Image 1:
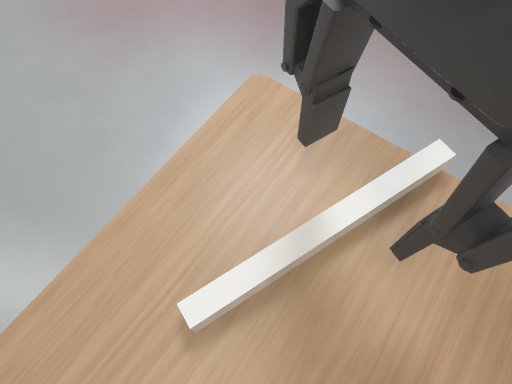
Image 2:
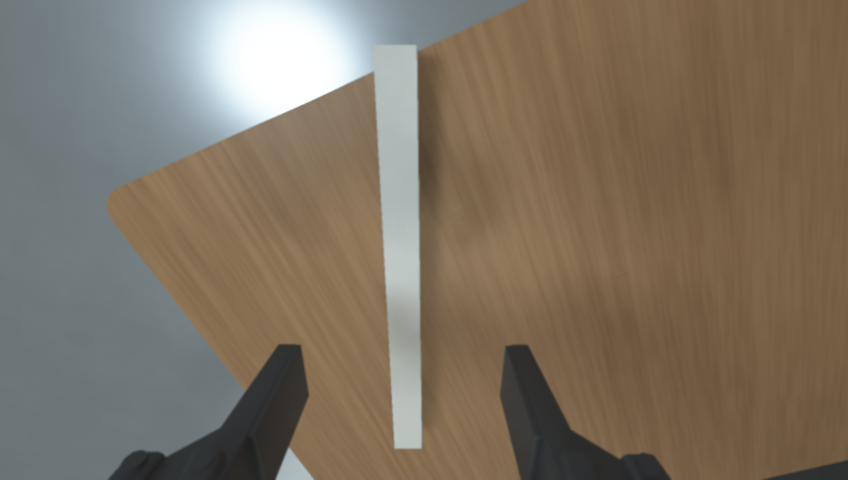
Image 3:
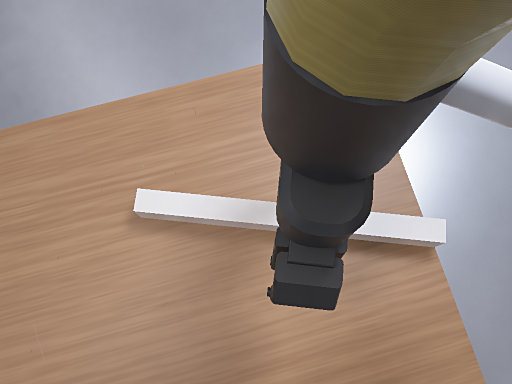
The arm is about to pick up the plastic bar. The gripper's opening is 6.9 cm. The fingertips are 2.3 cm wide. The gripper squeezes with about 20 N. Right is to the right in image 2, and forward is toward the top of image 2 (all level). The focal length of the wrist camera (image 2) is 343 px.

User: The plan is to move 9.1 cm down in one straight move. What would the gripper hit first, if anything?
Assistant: The table

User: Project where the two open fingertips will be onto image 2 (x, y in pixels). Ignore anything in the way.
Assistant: (355, 259) and (470, 259)

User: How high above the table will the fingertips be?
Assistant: -1.2 cm

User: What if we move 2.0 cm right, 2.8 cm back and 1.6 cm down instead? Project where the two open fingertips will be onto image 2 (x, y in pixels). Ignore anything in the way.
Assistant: (372, 393) and (534, 394)

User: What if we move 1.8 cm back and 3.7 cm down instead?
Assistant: (336, 342) and (482, 342)

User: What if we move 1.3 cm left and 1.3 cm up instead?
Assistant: (250, 401) and (469, 402)

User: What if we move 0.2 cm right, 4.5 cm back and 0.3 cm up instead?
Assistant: (323, 465) and (499, 466)

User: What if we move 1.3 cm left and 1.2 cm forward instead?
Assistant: (263, 342) and (466, 343)

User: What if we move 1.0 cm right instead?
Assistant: (334, 370) and (531, 371)

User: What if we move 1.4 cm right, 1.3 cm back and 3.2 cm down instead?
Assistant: (362, 340) and (515, 341)

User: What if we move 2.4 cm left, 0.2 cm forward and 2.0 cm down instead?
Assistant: (263, 330) and (433, 331)
